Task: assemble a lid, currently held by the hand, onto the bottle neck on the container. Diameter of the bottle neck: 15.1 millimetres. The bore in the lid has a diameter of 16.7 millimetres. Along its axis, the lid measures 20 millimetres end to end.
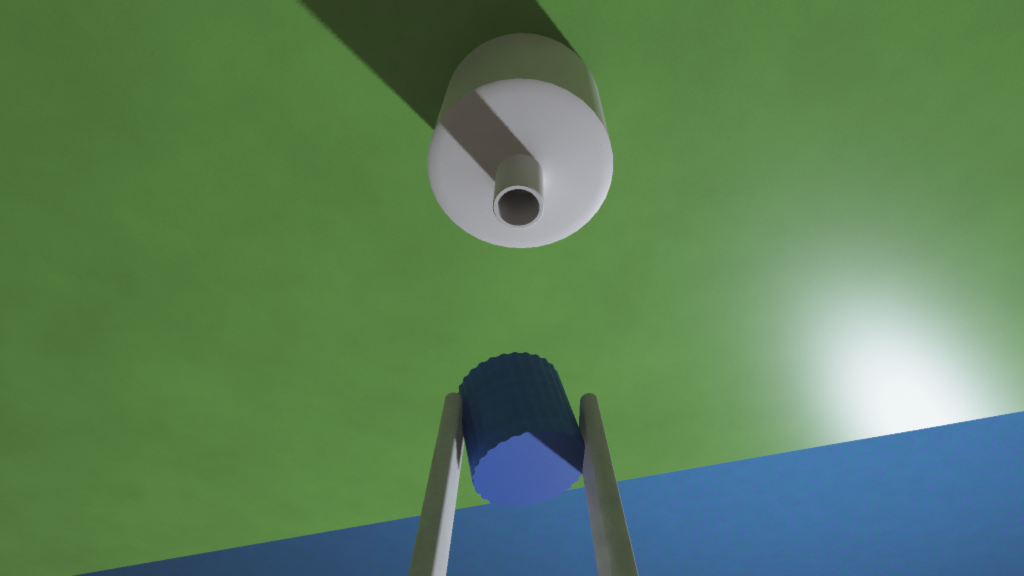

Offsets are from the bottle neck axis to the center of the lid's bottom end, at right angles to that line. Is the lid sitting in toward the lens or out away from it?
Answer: out
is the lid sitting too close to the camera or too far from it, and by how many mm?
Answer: too far from the camera, 5.7 mm
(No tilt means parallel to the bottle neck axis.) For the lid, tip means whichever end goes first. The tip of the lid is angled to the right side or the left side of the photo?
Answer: It is angled to the left side.
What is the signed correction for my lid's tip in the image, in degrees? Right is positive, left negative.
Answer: 14°
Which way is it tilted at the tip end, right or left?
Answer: left
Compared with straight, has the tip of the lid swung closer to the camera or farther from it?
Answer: farther
